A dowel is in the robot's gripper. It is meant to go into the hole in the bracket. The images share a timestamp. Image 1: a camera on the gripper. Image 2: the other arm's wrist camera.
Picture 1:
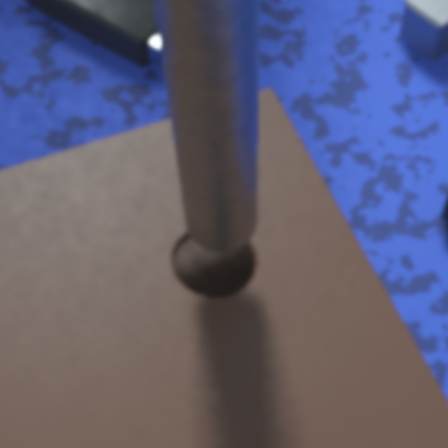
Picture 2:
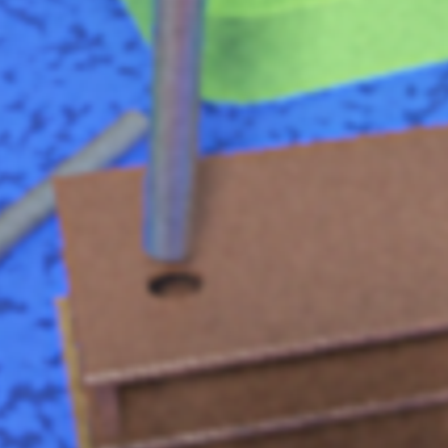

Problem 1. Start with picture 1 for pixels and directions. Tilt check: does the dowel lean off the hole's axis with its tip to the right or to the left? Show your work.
Tip at (221,218)
30 mm back along its center line: (212,87)
If it were straight, that would be at (237,50)
The difference has a component of 21.0 px to the left
At about 10.43 px/mm, that's 21.0 / 10.43 = 2.0 mm
Its rear end leans asin(2.0 / 30) = 4° that way, so its tip points to the right
=> Right

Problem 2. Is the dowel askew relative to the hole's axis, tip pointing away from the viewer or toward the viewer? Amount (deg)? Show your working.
Tip at (221,218)
30 mm back along its center line: (212,87)
If it were straight, that would be at (237,50)
The difference has a component of 36.0 px toward the viewer
At about 8.07 px/mm, that's 36.0 / 8.07 = 4.5 mm
Its rear end leans asin(4.5 / 30) = 9° that way, so its tip points away from the viewer
=> 9 degrees away

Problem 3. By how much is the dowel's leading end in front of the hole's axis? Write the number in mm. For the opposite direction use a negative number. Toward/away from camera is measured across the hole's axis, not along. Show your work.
Picture 1: tip at (221,218), hole at (214,260)
Picture 2: tip at (167,247), hole at (174,281)
Let g be the gap along the axis, d the offset away from picture 1's camera, and s the offset to the right in picture 1
s ≈ 0.4 mm
In picture 1 it looks 5.1 mm out along the axis: 0.51 g + 0.86 d = 5.1
In picture 2 it looks 6.1 mm out along the axis: 0.8 g - 0.55 d + 0.22 s = 6.1
Solving: g = 8.2 mm, d = 1.0 mm
=> -1.0

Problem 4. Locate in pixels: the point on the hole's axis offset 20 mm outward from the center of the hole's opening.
(222,168)

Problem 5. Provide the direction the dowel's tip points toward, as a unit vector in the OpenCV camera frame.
[0.02, 0.36, 0.93]

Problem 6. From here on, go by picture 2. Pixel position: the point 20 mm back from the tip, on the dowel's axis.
(172,144)

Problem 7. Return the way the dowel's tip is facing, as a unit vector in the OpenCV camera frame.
[-0.08, 0.90, 0.43]

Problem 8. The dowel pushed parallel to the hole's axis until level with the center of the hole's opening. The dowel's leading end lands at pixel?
(170,284)

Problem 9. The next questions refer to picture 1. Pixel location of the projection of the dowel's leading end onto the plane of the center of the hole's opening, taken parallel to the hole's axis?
(218,253)

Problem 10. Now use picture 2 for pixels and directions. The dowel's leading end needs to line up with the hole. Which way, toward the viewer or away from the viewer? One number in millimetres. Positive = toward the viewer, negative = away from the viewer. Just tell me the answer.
-0.8

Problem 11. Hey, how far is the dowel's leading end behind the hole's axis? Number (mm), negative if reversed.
-0.8

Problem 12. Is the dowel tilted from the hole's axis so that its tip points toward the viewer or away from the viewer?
Toward

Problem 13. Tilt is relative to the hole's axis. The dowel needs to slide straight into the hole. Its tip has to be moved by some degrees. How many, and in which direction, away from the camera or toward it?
7 degrees, away from the camera.
